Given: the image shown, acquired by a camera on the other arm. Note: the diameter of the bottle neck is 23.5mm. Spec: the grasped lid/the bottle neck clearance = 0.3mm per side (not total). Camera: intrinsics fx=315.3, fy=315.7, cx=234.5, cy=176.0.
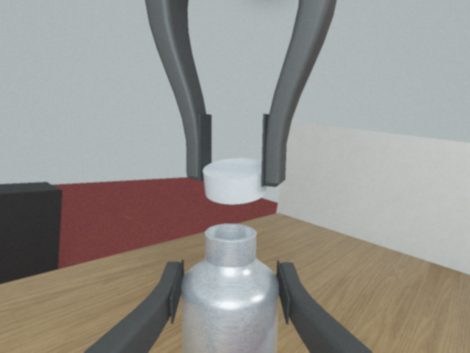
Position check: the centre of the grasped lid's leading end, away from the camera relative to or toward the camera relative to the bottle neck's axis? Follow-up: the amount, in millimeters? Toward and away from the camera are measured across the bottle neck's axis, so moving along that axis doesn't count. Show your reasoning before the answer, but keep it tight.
Leading end at [236, 191], bottle neck at [230, 231]
Gap along the axis ≈ 17.5 mm
Pushed straight on, it lands at [235, 227]
Its miss has a component of 4.6 px away from the camera
Scale that way ≈ 0.71 px/mm
Offset = 4.6 / 0.71 = 6.5 mm
Answer: 6.5 mm away
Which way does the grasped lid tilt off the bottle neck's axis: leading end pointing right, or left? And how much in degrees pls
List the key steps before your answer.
Leading end at [236, 191]
10 mm back along its center line: [234, 170]
If it were straight, that would be at [236, 169]
The difference has a component of 1.7 px left
At about 2.18 px/mm, that's 1.7 / 2.18 = 0.8 mm
Its rear end leans asin(0.8 / 10) = 5° that way, so its leading end points right
Answer: 5 degrees right
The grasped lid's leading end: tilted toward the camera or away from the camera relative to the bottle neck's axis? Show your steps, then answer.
If it were straight, the grasped lid would be seen about 78° from end-on
It's seen about 67° from end-on
Its rear end leans 78 - 67 = 11° toward the camera, so its leading end points away from the camera
Answer: Away
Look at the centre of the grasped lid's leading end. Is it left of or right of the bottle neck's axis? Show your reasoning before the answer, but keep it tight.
Leading end at [236, 191], bottle neck at [230, 231]
Gap along the axis ≈ 17.5 mm
Pushed straight on, it lands at [235, 227]
Its miss has a component of 5.1 px right
Scale that way ≈ 2.15 px/mm
Offset = 5.1 / 2.15 = 2.4 mm
Answer: Right
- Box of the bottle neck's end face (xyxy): [205, 223, 255, 240]
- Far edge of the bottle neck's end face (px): [231, 223]
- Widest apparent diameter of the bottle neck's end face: 49 px
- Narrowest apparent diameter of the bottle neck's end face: 17 px
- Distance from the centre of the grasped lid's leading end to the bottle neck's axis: 6.8 mm
